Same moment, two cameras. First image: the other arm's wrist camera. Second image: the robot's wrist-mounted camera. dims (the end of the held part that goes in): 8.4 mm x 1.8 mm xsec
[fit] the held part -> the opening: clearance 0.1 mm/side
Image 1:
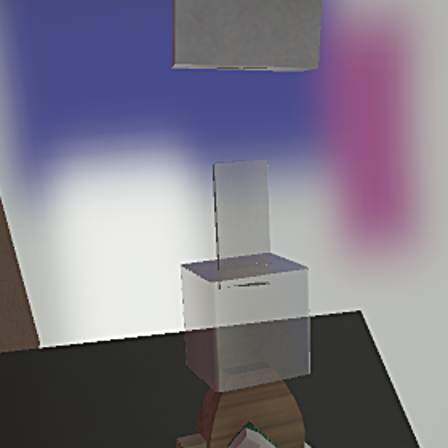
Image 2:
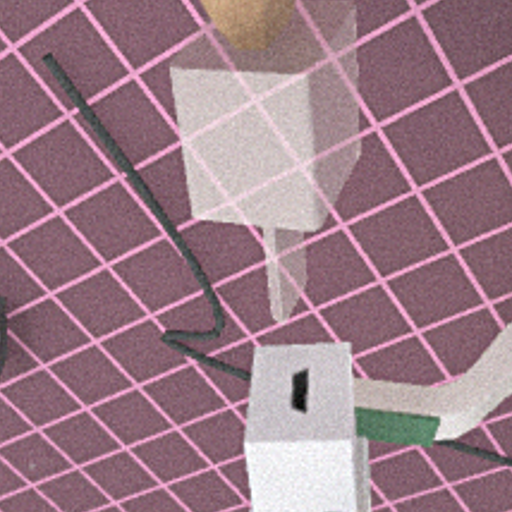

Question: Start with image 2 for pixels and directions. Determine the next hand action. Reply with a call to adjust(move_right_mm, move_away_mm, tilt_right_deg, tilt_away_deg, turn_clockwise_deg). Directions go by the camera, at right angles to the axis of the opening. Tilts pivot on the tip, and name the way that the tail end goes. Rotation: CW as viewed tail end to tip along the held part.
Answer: adjust(0.3, -0.2, 0, 4, -16)
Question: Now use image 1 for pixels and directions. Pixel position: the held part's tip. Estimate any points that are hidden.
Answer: [238, 161]
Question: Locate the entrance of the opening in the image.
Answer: [241, 68]
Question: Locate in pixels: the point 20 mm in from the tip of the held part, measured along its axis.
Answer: [244, 297]
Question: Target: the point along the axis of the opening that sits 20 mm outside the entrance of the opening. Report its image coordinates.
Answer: [237, 213]
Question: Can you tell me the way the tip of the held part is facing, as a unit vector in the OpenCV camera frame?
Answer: [-0.05, -0.97, -0.25]
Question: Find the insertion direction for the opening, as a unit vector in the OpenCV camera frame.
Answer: [0.02, -0.97, -0.26]
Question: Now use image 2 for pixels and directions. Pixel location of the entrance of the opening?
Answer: [299, 390]
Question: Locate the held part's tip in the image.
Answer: [288, 302]
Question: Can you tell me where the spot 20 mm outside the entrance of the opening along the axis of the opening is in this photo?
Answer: [285, 244]
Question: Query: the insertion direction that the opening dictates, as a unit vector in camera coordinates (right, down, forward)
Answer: [0.15, 0.78, 0.60]
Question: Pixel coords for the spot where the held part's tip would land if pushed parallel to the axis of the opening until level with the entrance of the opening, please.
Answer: [297, 389]
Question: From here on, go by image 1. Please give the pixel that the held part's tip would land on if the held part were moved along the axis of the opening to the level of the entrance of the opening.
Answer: [240, 68]
